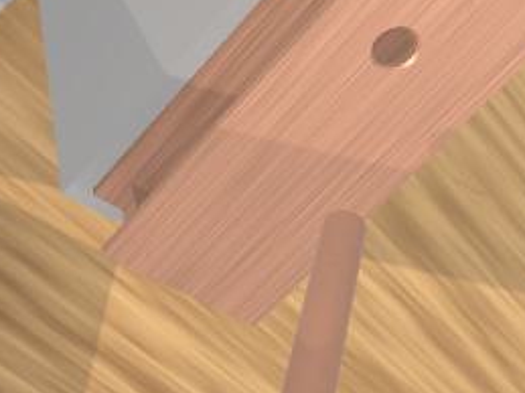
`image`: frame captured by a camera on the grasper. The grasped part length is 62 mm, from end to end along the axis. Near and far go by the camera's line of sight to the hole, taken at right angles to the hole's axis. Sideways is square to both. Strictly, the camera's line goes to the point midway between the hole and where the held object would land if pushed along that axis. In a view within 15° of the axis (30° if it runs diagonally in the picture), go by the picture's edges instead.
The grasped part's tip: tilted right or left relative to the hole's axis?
Right
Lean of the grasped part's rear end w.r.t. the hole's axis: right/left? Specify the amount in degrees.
Left, 18.4°
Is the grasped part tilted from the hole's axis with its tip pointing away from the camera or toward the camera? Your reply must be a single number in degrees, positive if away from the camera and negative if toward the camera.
+13.9
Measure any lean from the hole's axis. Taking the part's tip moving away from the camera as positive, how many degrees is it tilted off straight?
13.9°
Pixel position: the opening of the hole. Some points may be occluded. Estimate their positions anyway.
[395, 49]
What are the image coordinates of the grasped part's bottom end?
[344, 228]
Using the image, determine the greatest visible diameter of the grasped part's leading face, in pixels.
44 px
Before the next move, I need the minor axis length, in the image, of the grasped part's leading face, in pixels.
35 px
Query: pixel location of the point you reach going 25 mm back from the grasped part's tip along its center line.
[311, 380]
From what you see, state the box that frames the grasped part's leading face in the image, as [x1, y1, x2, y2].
[322, 210, 366, 246]
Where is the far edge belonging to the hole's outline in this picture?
[403, 66]
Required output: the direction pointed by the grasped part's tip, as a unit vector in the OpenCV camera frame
[0.21, -0.51, 0.84]
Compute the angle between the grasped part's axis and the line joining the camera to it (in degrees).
36.3°
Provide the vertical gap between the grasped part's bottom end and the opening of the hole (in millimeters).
33.0 mm
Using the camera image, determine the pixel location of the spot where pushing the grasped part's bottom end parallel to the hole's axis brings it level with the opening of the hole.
[280, 69]
